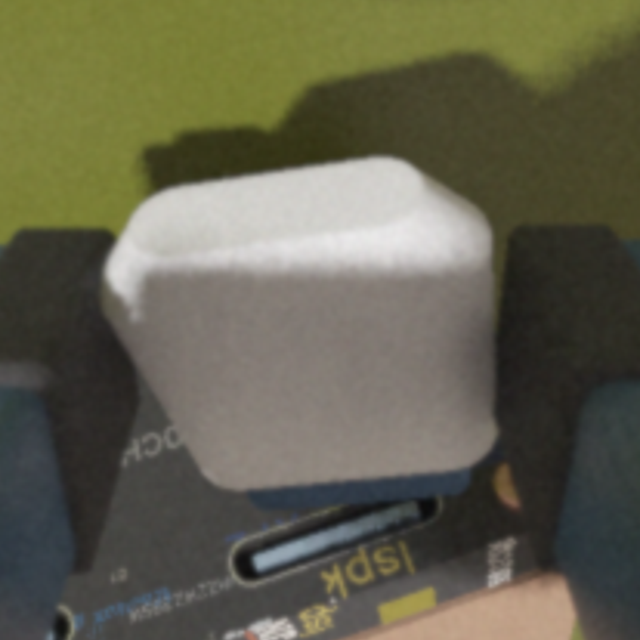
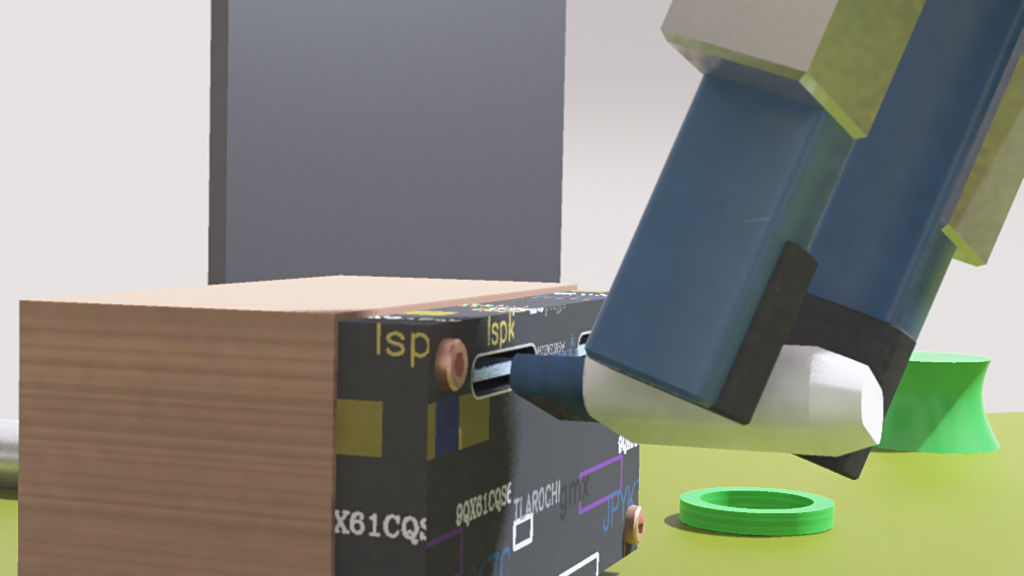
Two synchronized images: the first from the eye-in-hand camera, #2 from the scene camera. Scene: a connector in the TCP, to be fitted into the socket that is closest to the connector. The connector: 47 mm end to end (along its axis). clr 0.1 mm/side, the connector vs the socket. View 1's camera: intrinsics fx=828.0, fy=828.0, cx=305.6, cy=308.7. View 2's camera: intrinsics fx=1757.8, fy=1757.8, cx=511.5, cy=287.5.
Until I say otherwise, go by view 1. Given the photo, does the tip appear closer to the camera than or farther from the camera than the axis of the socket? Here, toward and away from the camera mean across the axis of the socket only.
farther
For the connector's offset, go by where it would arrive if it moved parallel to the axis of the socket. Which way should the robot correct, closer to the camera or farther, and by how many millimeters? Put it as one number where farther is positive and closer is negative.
-2.0 mm
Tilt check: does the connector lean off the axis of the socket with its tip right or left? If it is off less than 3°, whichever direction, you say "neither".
neither
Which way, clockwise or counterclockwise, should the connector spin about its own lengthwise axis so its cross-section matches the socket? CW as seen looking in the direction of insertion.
counterclockwise
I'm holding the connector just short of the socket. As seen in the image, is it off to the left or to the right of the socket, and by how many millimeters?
To the right, 4.4 mm
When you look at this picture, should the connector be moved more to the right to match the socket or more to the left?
left
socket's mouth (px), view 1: (335, 531)
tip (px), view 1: (358, 483)
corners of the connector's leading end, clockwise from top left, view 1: (251, 473), (466, 452), (472, 493), (250, 513)
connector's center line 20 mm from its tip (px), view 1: (330, 393)
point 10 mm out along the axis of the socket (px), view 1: (323, 495)
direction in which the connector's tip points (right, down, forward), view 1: [0.19, 0.62, 0.76]
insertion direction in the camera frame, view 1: [0.17, 0.62, 0.76]
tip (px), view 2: (538, 388)
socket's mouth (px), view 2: (505, 370)
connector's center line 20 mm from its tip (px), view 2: (675, 395)
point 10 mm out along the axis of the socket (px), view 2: (571, 373)
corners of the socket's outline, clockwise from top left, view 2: (472, 357), (536, 344), (535, 381), (471, 398)
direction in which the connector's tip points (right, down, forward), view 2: [-0.95, -0.03, 0.32]
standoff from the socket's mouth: 6.6 mm
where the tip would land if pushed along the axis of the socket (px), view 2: (494, 385)
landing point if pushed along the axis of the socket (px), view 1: (364, 507)
